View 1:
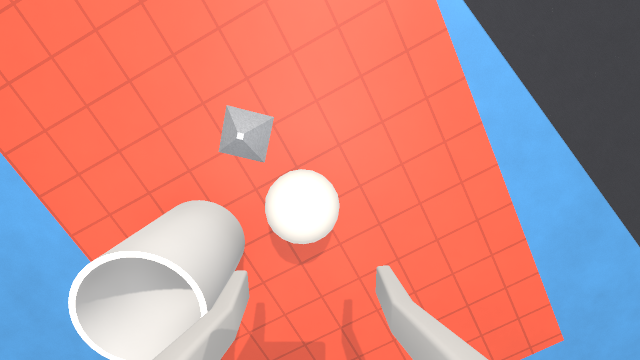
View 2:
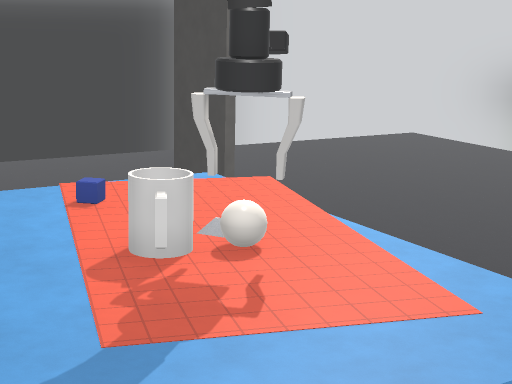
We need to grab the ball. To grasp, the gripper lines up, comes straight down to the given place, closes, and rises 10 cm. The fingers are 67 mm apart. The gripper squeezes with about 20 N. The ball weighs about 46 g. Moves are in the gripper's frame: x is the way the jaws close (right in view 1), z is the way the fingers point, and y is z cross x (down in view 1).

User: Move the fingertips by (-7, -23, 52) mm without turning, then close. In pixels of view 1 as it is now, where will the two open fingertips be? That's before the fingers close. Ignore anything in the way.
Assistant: (252, 210) and (349, 207)

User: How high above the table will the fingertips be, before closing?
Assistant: 33 mm

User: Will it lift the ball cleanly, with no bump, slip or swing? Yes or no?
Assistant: Yes
